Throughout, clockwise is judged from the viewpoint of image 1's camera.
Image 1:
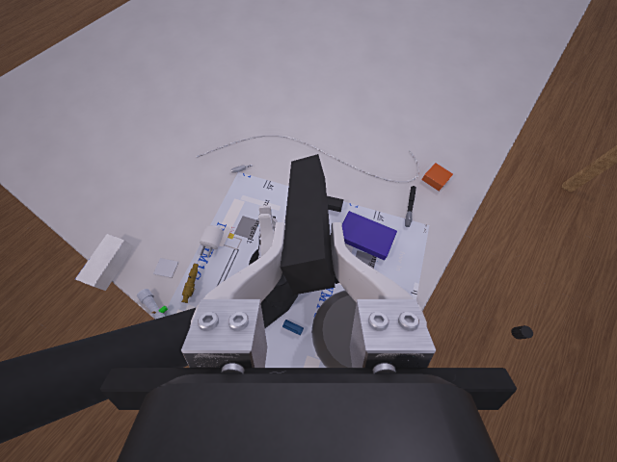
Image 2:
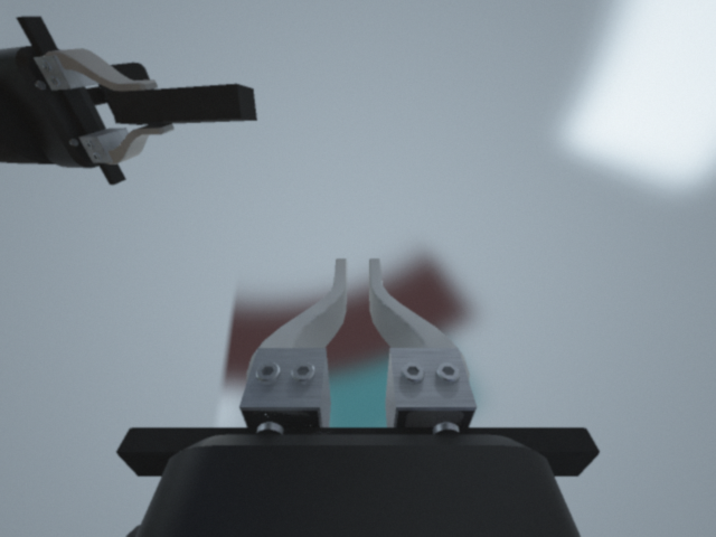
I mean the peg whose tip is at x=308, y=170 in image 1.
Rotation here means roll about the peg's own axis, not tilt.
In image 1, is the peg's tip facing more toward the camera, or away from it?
Away
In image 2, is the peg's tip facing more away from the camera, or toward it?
Toward
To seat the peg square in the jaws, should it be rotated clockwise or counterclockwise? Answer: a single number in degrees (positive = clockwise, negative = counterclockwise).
16
